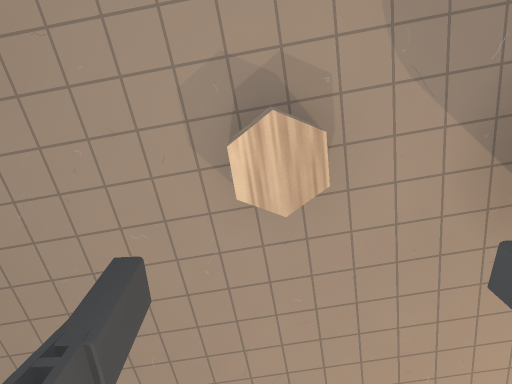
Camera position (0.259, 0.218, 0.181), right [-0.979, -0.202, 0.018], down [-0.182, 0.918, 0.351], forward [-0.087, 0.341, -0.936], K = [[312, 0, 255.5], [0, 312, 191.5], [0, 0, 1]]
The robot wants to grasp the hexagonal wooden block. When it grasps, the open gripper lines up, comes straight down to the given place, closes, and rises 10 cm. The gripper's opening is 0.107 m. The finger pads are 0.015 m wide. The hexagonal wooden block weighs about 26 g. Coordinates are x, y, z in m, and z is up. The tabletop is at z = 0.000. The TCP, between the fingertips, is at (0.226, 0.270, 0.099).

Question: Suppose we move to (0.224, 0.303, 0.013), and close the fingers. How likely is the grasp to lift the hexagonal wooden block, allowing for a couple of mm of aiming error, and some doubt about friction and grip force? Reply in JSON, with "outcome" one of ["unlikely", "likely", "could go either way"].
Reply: {"outcome": "unlikely"}

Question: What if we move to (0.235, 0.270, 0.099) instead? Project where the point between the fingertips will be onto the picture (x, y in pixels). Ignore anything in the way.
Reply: (293, 268)

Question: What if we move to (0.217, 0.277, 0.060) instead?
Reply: (316, 236)

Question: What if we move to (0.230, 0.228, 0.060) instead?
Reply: (317, 120)

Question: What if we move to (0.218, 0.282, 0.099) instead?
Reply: (333, 307)

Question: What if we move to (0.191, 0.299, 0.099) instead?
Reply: (392, 356)
